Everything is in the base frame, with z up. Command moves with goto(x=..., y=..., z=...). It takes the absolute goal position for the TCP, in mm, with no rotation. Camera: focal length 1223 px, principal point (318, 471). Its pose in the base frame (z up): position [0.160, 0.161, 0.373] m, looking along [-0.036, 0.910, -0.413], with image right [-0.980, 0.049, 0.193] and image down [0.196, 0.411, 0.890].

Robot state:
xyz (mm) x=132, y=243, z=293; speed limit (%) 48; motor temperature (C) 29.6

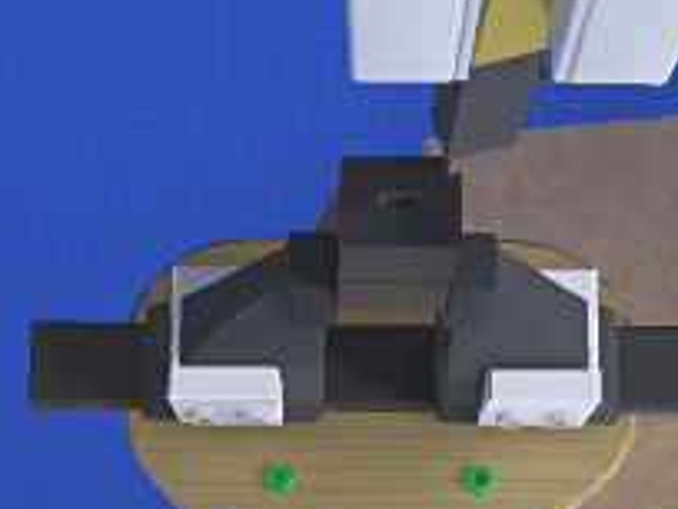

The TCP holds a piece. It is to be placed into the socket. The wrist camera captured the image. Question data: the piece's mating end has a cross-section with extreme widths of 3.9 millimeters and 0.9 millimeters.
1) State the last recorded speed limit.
48%
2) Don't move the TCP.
goto(x=132, y=243, z=293)
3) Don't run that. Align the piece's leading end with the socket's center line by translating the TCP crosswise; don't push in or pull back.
goto(x=140, y=243, z=295)
